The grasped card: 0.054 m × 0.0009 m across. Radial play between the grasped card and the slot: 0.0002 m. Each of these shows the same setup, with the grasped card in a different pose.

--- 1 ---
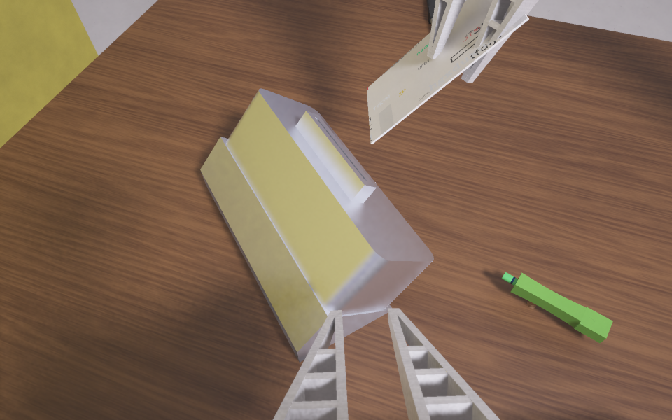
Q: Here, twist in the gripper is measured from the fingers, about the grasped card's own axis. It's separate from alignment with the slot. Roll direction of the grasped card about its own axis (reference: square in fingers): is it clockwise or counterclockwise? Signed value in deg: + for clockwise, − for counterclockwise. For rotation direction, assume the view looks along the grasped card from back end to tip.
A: 29
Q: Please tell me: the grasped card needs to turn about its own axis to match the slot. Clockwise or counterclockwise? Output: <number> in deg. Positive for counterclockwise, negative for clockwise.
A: 29
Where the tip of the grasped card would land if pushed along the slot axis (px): (343, 148)
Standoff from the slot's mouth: 0.0236 m

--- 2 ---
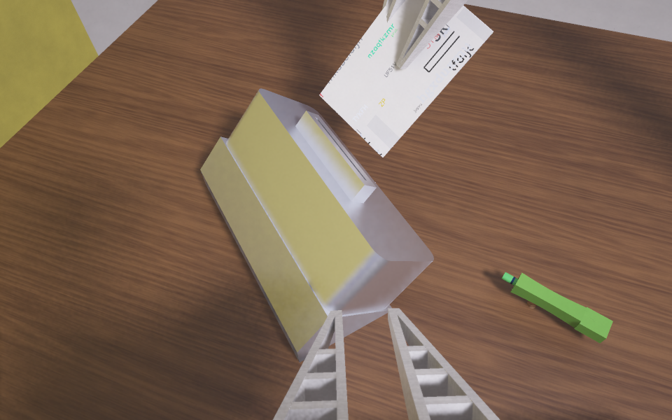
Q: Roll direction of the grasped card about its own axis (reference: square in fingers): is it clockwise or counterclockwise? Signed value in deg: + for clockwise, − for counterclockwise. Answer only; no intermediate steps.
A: -22
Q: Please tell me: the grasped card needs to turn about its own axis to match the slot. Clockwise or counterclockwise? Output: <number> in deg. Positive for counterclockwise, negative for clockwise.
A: -22
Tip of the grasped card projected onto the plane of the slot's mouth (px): (343, 135)
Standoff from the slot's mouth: 0.0075 m

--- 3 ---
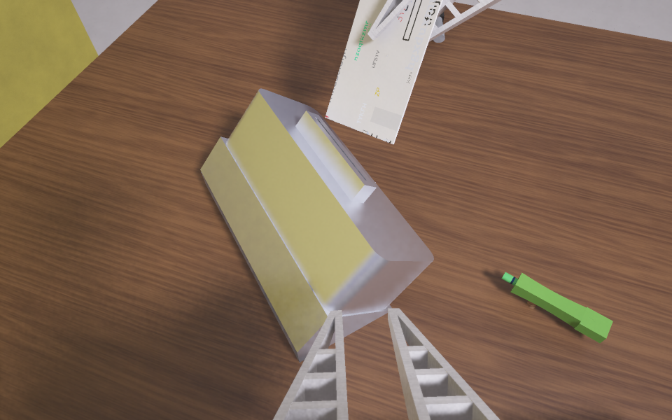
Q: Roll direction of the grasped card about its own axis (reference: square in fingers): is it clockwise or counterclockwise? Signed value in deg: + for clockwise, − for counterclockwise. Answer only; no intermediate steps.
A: 30
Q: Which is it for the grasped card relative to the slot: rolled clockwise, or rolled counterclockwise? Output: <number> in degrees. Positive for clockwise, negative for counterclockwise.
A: 0
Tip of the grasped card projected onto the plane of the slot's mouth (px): (345, 146)
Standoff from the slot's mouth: 0.0115 m

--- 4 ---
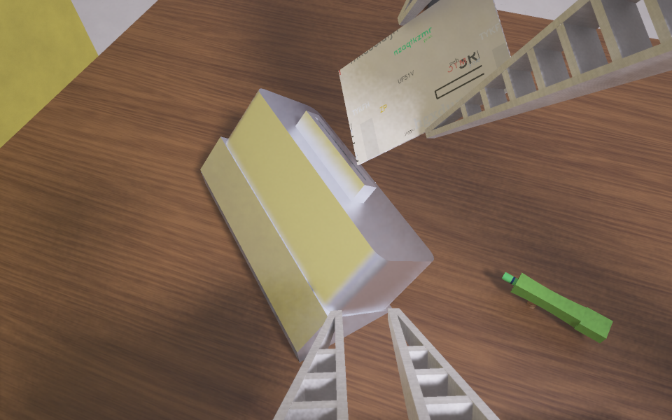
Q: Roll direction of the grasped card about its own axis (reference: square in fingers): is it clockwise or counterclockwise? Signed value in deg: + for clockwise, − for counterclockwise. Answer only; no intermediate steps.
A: 0
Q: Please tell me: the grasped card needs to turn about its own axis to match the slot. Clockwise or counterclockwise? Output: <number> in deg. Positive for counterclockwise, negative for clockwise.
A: 0
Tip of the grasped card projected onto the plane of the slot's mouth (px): (328, 143)
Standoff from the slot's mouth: 0.0179 m

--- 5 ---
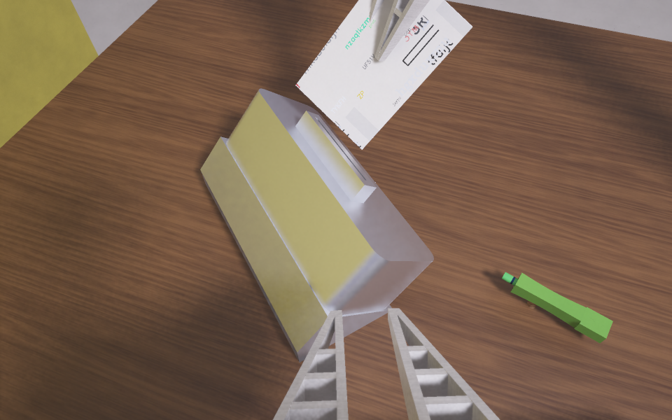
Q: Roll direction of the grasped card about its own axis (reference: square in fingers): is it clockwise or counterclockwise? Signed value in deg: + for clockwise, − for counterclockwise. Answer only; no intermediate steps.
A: -30
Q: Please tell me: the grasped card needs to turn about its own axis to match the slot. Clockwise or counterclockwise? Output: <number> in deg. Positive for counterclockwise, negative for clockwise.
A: -30
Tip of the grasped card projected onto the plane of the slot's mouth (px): (324, 123)
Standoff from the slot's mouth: 0.0043 m

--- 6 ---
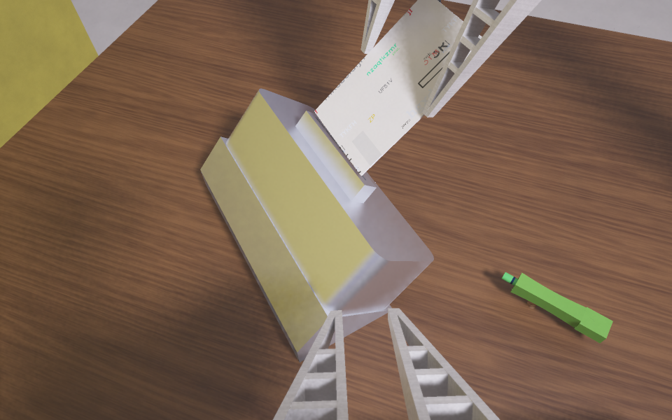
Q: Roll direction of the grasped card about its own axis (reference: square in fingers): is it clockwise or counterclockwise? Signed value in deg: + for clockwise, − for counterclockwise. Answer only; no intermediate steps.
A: 0
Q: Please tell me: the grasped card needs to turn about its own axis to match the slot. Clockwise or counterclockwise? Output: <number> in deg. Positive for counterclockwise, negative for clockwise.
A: 2
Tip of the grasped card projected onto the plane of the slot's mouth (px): (333, 145)
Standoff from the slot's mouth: 0.0024 m

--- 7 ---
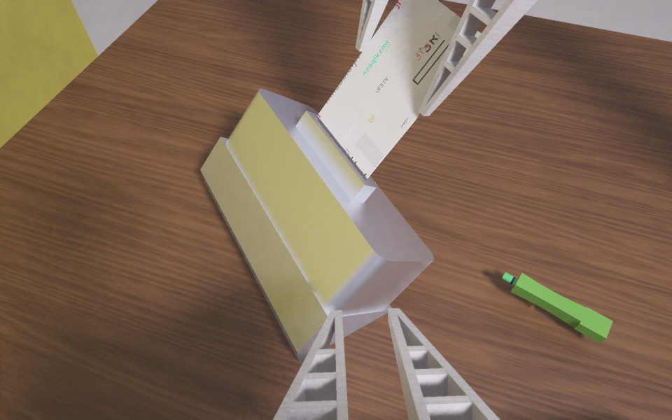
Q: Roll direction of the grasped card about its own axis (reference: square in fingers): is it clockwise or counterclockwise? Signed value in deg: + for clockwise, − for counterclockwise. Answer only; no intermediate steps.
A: 0
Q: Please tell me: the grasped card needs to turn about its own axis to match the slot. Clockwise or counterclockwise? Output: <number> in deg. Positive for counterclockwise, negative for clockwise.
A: 0
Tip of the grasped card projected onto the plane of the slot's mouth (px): (339, 147)
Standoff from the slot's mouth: 0.0013 m
